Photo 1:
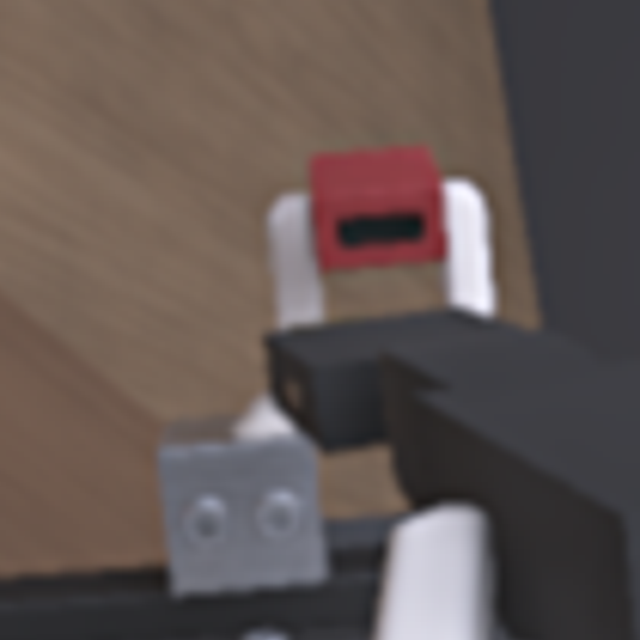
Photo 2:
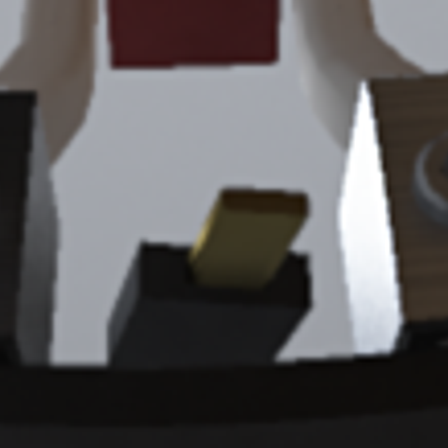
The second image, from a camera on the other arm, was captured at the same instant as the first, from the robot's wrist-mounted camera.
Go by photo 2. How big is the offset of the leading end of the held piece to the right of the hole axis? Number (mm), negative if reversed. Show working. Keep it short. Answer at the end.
Leading end at (266, 201), hole at (193, 37)
Gap along the axis ≈ 16.2 mm
Pushed straight in, it lands at (272, 81)
Its miss has a component of 80.4 px to the right
Scale that way ≈ 11.92 px/mm
Offset = 80.4 / 11.92 = 6.7 mm
So: +6.7

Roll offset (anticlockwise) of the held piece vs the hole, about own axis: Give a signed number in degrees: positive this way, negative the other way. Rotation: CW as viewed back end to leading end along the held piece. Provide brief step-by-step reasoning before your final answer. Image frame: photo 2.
Across its leading end, its midline runs from (222, 197) to (309, 203)
Matched to the hole, that would run from (222, 197) to (309, 203)
So it's rolled about 0°
So: 0

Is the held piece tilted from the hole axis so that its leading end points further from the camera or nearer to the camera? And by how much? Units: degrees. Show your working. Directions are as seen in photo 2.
Leading end at (266, 201)
30 mm back along its center line: (196, 329)
If it were straight, that would be at (254, 362)
The difference has a component of 27.8 px further from the camera
At about 7.35 px/mm, that's 27.8 / 7.35 = 3.8 mm
Its back end leans asin(3.8 / 30) = 7° that way, so its leading end points nearer to the camera
So: nearer, 7 degrees

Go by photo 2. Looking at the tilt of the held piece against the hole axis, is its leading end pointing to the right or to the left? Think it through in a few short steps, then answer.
Leading end at (266, 201)
30 mm back along its center line: (196, 329)
If it were straight, that would be at (254, 362)
The difference has a component of 59.6 px to the left
At about 9.17 px/mm, that's 59.6 / 9.17 = 6.5 mm
Its back end leans asin(6.5 / 30) = 13° that way, so its leading end points to the right
So: right

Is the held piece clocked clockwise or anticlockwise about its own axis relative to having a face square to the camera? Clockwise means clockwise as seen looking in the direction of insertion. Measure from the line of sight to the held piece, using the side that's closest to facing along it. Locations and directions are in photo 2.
clockwise

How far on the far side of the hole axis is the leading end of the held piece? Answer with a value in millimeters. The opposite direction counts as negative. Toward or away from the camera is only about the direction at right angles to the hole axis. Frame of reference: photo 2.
-5.3

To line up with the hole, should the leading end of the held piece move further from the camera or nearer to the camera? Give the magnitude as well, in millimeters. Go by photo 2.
further, 5.3 mm
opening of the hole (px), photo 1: (381, 229)
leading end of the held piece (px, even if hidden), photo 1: (328, 333)
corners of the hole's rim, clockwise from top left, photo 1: (334, 216), (425, 208), (428, 242), (337, 250)
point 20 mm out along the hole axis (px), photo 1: (393, 279)
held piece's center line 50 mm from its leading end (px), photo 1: (493, 427)
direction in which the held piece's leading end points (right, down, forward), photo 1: [-0.34, -0.02, 0.94]
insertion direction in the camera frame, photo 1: [-0.14, -0.18, 0.97]
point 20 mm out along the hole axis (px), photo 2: (194, 182)
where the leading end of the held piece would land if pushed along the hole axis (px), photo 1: (324, 288)

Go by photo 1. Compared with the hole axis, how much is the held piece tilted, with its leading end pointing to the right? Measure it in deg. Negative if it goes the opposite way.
-11

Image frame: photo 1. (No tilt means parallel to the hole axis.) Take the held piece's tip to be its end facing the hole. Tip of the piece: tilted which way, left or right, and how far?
11° to the left
